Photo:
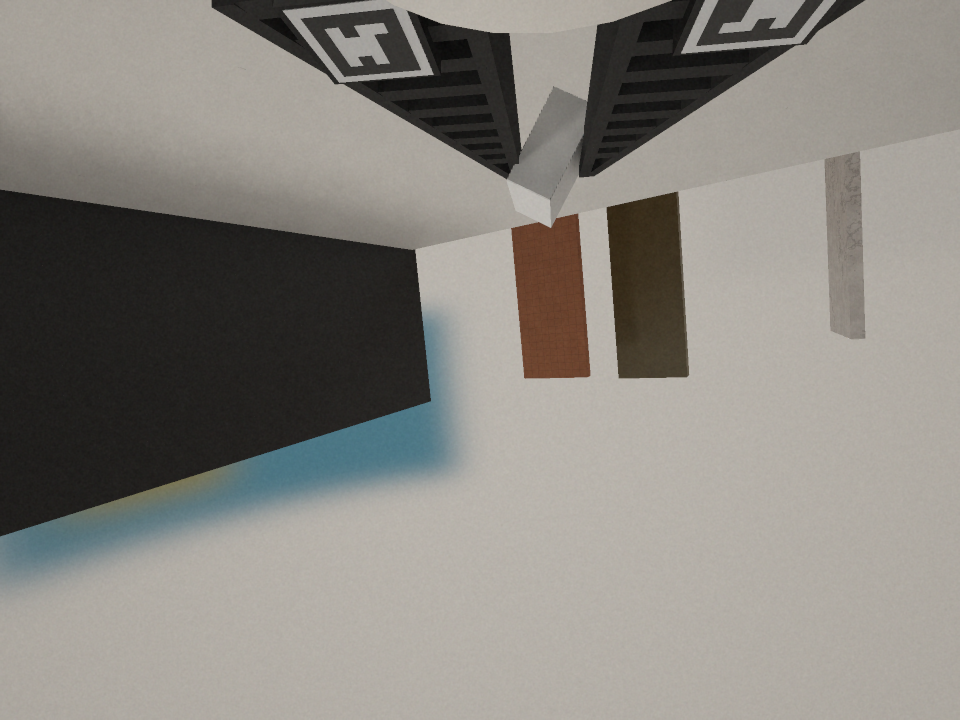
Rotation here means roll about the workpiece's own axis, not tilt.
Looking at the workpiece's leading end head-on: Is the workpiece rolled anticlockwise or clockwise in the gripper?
Anticlockwise
